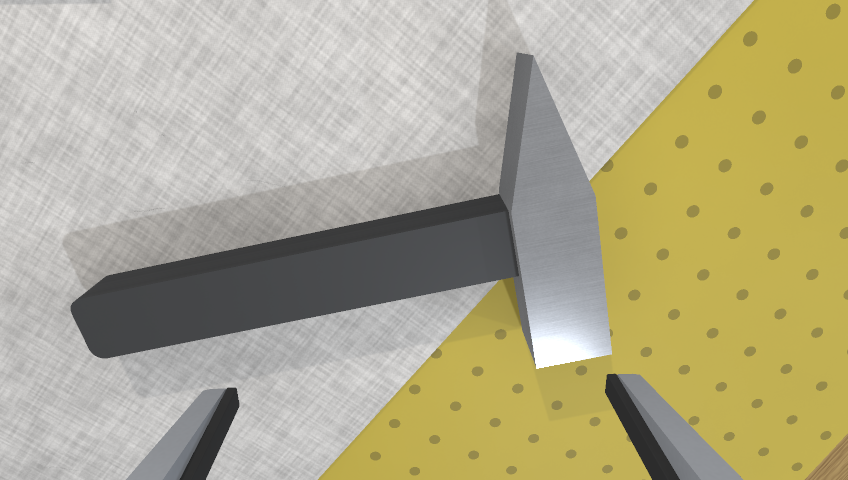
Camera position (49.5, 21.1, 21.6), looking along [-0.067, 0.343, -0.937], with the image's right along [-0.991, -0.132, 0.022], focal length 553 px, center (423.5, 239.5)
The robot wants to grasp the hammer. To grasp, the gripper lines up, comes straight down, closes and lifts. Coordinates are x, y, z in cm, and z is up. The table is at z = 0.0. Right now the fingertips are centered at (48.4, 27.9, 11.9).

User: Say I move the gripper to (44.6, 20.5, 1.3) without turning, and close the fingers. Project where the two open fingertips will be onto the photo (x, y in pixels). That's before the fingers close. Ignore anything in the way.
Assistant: (444, 36) and (663, 30)

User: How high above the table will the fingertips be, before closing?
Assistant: 1.3 cm

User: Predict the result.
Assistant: The fingers miss it, and close on air.
